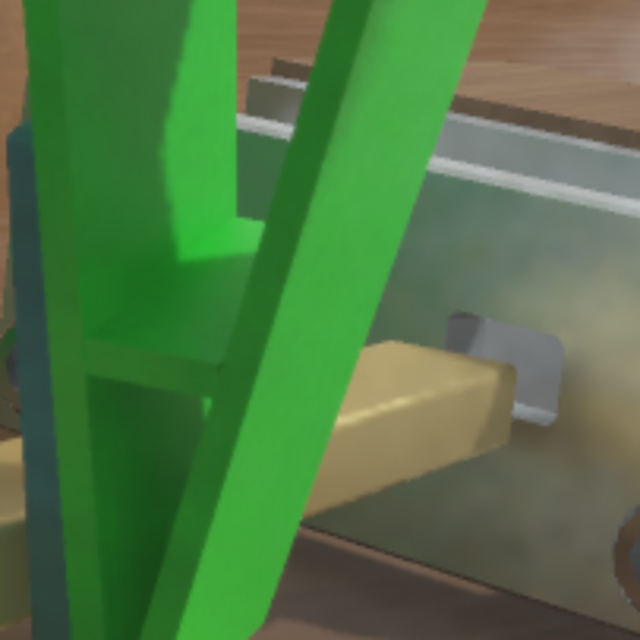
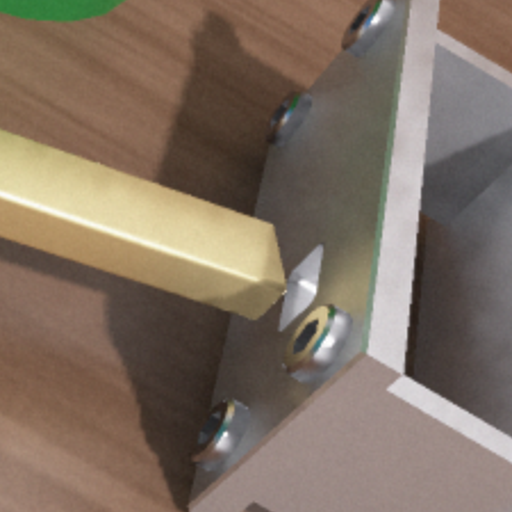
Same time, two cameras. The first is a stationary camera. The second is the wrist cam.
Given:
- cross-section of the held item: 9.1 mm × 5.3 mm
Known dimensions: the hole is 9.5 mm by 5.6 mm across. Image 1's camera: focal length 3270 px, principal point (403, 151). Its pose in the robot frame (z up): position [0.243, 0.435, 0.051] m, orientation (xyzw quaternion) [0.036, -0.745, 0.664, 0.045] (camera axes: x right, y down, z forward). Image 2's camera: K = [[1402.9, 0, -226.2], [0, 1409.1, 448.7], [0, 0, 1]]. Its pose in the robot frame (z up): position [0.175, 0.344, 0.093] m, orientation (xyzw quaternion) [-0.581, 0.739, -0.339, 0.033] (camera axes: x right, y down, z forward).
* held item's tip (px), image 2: (265, 272)
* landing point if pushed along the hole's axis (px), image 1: (478, 389)
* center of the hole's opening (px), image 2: (301, 286)

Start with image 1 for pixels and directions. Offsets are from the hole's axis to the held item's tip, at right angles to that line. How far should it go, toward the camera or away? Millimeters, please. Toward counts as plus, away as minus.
+2.1 mm

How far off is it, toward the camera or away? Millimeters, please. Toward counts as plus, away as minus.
-2.1 mm
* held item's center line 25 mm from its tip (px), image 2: (41, 196)
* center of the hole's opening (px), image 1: (501, 367)
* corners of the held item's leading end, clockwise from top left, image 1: (384, 338), (520, 364), (510, 448), (374, 421)
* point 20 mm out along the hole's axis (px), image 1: (278, 388)
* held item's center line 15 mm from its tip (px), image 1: (348, 423)
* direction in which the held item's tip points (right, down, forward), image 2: [0.93, 0.25, 0.26]
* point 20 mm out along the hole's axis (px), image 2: (123, 183)
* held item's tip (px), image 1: (446, 392)
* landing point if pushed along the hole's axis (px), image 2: (291, 287)

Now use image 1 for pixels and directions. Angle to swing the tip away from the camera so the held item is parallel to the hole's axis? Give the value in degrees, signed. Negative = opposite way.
-18

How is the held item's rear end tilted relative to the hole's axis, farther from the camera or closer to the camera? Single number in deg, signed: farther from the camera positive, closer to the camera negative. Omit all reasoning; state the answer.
-18

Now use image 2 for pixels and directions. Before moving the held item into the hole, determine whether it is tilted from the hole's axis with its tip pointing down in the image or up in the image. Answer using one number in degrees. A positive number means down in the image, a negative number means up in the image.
-10

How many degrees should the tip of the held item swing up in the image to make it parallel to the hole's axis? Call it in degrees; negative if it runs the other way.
-10
